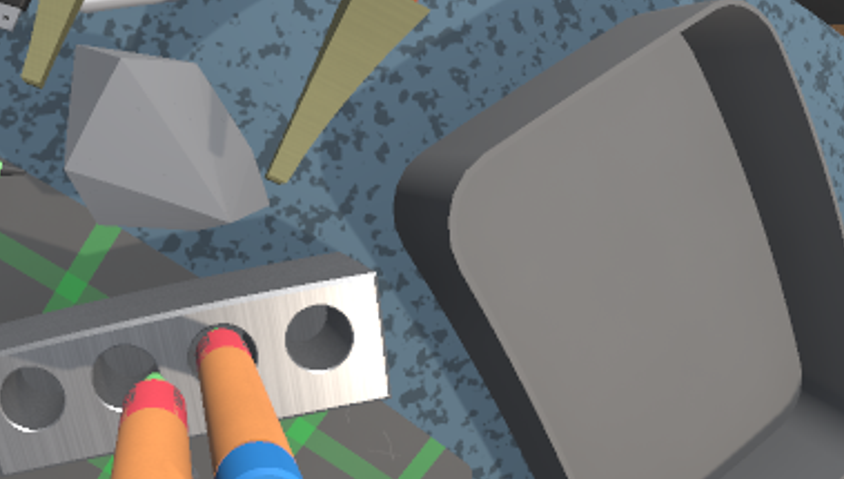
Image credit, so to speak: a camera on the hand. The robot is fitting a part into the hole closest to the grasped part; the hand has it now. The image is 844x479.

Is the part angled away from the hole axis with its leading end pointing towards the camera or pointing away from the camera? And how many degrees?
0°

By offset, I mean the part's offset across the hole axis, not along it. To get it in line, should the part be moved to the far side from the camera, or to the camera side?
To the far side from the camera, 4.7 mm.

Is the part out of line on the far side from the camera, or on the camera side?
On the camera side, 4.7 mm.
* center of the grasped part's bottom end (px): [155, 372]
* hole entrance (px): [125, 378]
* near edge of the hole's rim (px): [128, 346]
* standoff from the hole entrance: 5.7 mm
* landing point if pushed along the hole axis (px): [155, 367]
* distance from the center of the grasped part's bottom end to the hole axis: 10.3 mm
